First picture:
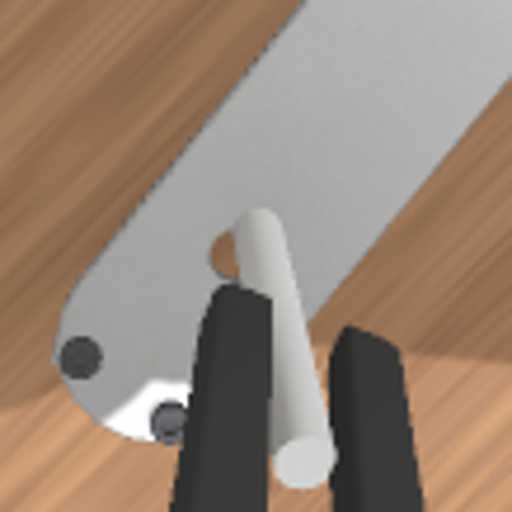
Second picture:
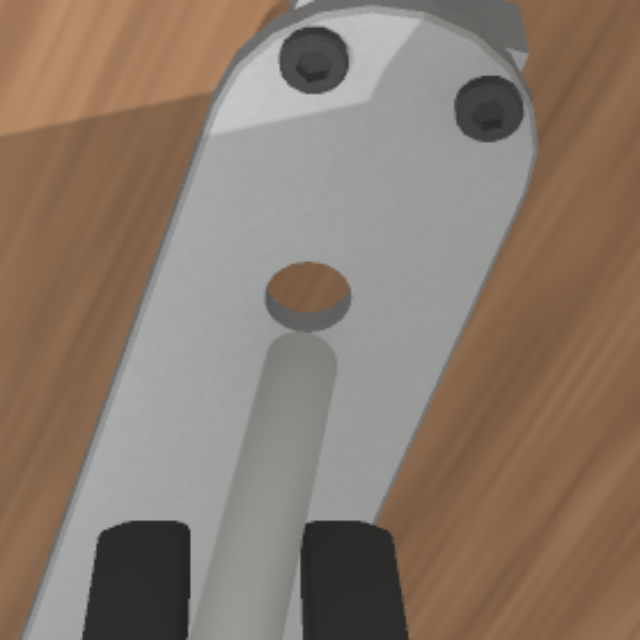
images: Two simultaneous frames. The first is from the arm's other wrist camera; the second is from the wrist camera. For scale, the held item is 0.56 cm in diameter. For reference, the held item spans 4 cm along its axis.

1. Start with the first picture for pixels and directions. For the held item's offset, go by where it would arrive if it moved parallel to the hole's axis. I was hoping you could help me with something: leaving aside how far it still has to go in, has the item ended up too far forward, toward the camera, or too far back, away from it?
forward

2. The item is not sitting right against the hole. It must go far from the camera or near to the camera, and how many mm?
Far from the camera, by 3.5 mm.

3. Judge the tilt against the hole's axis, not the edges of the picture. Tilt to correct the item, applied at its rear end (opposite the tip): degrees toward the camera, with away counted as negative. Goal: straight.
12°

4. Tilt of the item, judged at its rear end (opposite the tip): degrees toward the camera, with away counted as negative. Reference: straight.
-12°

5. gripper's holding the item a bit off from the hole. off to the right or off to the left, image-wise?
to the right
